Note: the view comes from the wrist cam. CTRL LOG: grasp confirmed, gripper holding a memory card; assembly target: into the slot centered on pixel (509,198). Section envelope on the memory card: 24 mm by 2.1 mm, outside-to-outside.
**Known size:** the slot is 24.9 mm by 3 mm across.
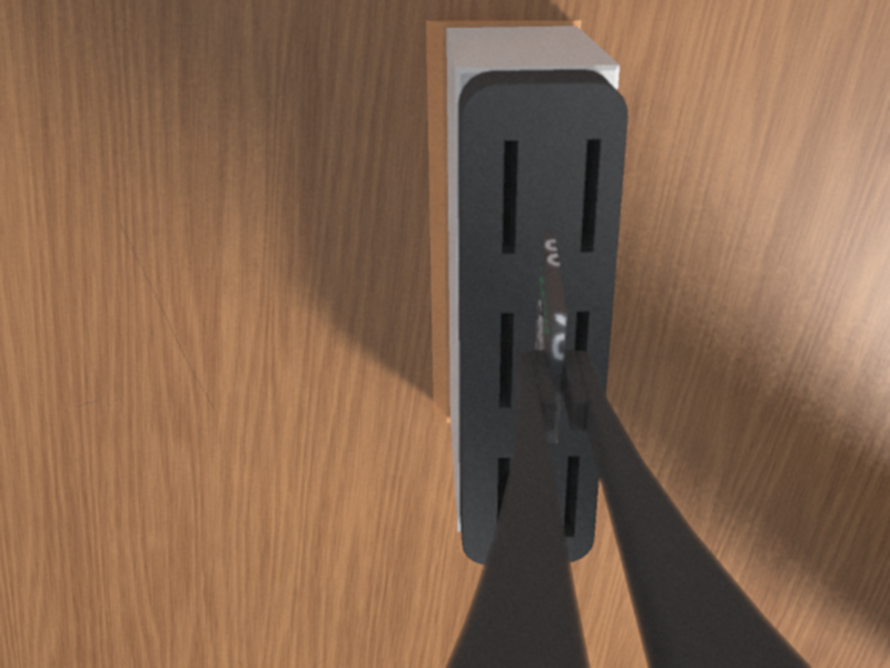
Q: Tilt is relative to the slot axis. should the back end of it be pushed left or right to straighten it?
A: right

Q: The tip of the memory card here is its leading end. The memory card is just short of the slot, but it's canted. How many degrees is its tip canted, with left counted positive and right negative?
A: -5°

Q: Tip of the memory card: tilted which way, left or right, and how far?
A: 5° to the right

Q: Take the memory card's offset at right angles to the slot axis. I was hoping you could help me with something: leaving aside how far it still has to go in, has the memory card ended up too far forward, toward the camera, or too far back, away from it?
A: back

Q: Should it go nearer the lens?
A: Yes

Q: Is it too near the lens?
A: No

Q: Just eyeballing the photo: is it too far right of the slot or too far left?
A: It's too far right.

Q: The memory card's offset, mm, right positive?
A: 1.3 mm

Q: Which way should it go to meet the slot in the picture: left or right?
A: Left
